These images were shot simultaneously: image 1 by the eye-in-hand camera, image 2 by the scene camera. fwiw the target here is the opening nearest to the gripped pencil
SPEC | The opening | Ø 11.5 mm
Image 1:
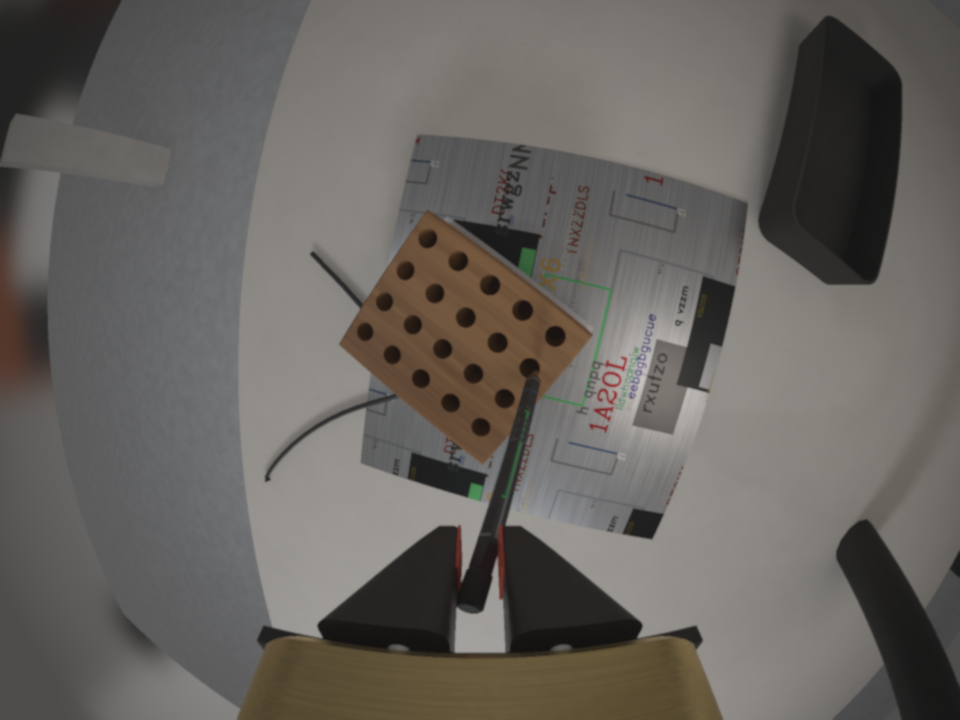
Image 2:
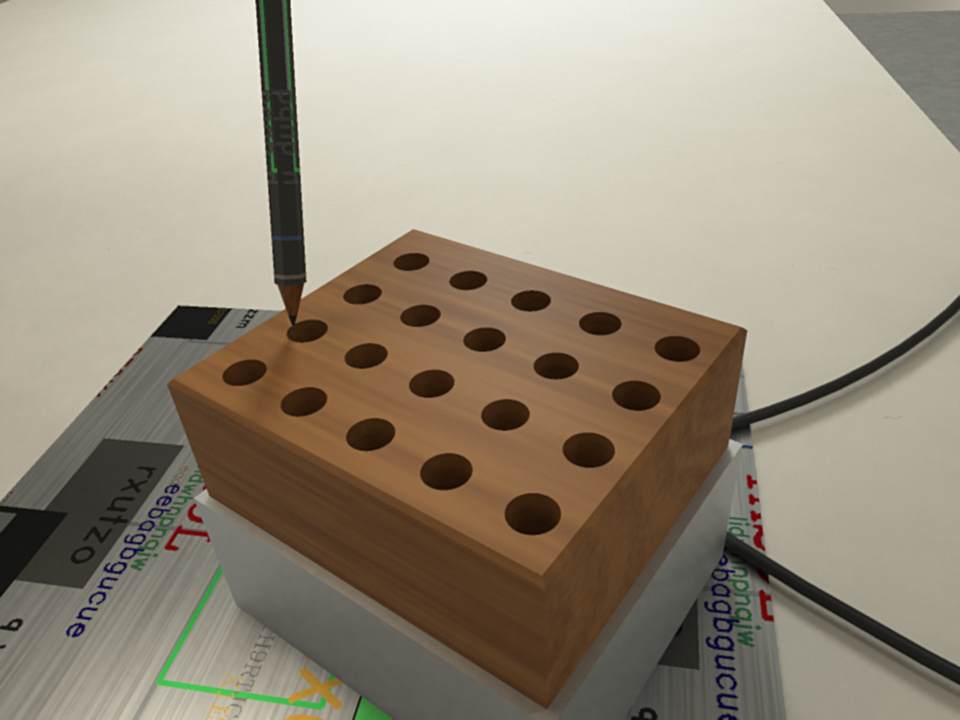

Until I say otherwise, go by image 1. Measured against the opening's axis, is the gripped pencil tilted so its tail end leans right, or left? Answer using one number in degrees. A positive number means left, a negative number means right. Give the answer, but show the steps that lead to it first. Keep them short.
Leading end at (536, 370)
50 mm back along its center line: (520, 429)
If it were straight, that would be at (528, 392)
The difference has a component of 7.8 px left
At about 2.36 px/mm, that's 7.8 / 2.36 = 3.3 mm
Its tail end leans asin(3.3 / 50) = 4° that way, so its leading end points right
Final answer: 4
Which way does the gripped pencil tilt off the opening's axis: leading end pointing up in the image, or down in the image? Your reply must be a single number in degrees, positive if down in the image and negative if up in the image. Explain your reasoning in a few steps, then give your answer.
Leading end at (536, 370)
50 mm back along its center line: (520, 429)
If it were straight, that would be at (528, 392)
The difference has a component of 40.3 px down in the image
At about 2.27 px/mm, that's 40.3 / 2.27 = 17.8 mm
Its tail end leans asin(17.8 / 50) = 21° that way, so its leading end points up in the image
Final answer: -21
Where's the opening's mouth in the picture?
(529, 368)
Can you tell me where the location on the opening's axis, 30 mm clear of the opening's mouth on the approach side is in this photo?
(524, 379)
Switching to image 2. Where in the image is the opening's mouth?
(307, 330)
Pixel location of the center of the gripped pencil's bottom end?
(293, 325)
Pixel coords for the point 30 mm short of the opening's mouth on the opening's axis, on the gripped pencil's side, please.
(284, 233)
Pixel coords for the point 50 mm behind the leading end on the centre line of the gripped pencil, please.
(281, 136)
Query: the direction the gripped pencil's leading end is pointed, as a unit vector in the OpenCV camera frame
[0.00, 0.96, 0.27]
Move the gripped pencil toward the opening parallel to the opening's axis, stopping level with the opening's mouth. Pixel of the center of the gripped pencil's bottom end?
(294, 330)
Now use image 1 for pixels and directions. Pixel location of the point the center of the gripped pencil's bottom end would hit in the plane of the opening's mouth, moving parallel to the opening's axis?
(536, 369)
